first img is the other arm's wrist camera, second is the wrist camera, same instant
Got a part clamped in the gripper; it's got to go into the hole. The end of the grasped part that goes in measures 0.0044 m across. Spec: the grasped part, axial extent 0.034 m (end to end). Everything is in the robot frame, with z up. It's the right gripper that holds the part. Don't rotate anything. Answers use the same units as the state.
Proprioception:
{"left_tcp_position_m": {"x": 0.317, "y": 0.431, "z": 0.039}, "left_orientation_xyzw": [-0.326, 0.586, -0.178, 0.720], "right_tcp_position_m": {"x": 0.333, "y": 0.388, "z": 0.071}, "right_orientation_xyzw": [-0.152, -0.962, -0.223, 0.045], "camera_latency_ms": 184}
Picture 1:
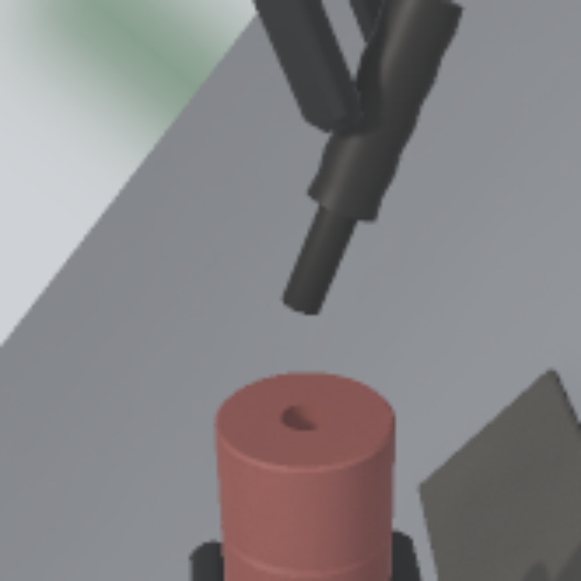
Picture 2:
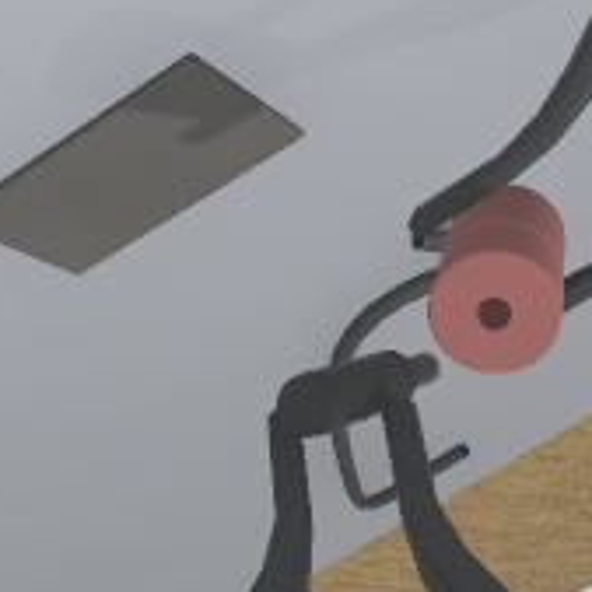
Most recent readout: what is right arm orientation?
[-0.152, -0.962, -0.223, 0.045]
